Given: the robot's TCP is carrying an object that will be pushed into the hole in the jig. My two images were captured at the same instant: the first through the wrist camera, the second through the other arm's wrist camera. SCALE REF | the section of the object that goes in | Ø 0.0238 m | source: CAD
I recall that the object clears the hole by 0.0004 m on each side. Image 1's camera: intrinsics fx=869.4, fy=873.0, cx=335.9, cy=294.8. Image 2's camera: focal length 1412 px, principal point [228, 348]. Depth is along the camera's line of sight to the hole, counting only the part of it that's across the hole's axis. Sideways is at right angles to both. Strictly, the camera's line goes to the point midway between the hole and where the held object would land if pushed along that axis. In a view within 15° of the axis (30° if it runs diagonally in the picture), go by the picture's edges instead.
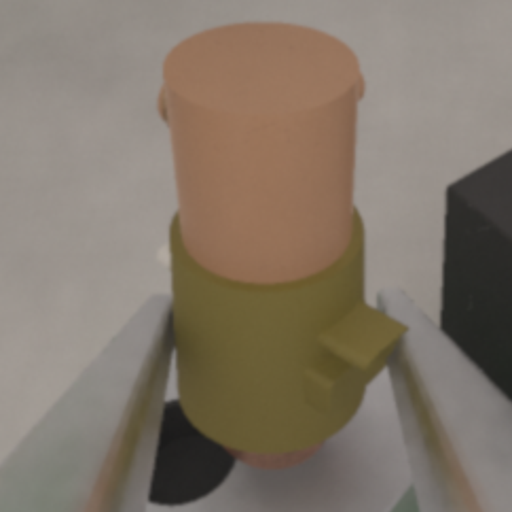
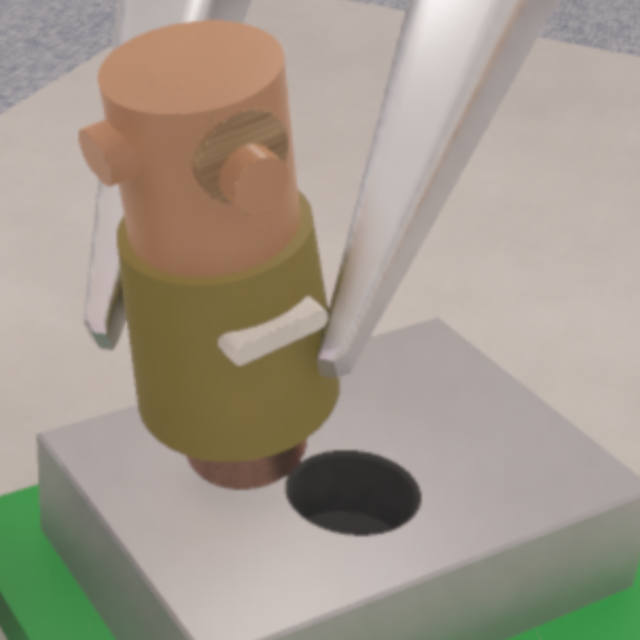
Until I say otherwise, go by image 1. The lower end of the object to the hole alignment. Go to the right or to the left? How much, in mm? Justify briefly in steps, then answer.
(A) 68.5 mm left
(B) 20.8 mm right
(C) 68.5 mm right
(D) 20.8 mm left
Tip at [274, 426], hole at [179, 449]
Gap along the axis ≈ 5.1 mm
Pushed straight in, it lands at [276, 438]
Its miss has a component of 96.4 px to the right
Scale that way ≈ 4.63 px/mm
Offset = 96.4 / 4.63 = 20.8 mm
=> D
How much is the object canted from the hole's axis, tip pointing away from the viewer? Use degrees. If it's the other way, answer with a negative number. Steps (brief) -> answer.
Tip at [274, 426]
50 mm back along its center line: [267, 243]
If it were straight, that would be at [238, 277]
The difference has a component of 26.9 px away from the viewer
At about 4.36 px/mm, that's 26.9 / 4.36 = 6.2 mm
Its tail end leans asin(6.2 / 50) = 7° that way, so its tip points toward the viewer
=> -7
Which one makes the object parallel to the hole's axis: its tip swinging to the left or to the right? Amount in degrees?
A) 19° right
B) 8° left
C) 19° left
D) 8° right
D
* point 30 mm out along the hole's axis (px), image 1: [146, 373]
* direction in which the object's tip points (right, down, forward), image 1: [-0.03, 0.74, 0.67]
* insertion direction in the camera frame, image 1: [0.07, 0.62, 0.78]
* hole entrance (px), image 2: [353, 491]
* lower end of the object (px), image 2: [246, 448]
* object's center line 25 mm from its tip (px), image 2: [232, 350]
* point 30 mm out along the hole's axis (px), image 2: [366, 362]
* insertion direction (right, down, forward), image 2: [-0.03, 0.84, 0.55]
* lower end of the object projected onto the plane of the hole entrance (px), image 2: [245, 468]
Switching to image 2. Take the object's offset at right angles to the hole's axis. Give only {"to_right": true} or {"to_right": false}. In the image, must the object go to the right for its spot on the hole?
{"to_right": true}
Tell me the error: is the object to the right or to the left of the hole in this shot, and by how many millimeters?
To the left, 21.1 millimeters
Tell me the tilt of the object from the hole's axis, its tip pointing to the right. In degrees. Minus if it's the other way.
8
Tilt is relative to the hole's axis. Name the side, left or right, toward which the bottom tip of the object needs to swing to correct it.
left
